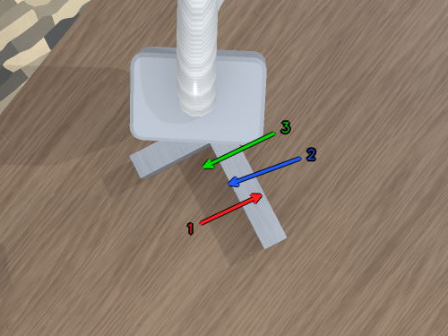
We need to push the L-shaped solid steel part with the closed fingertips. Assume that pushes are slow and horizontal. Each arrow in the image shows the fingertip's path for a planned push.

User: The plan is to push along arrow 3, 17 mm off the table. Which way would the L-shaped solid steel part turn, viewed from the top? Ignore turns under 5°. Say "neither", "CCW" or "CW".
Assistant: CCW
